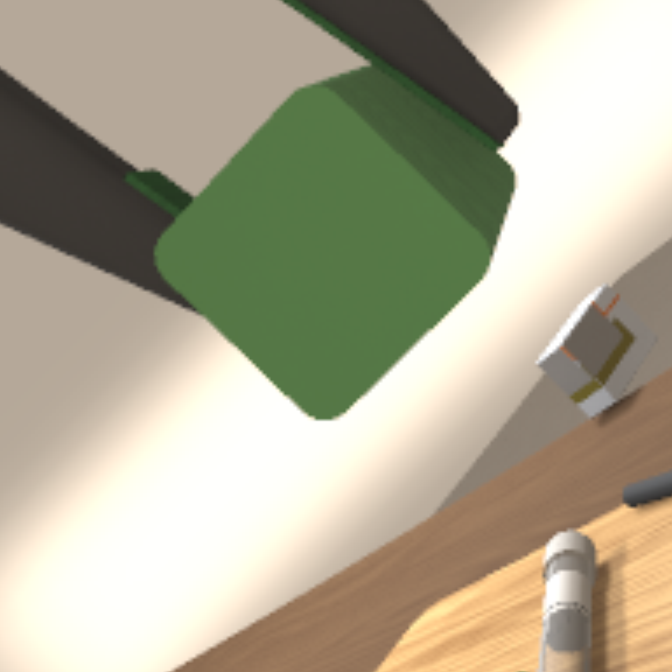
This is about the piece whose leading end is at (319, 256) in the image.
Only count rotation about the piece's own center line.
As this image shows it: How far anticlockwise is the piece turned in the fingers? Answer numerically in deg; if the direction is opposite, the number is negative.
-9
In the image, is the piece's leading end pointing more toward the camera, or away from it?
Toward
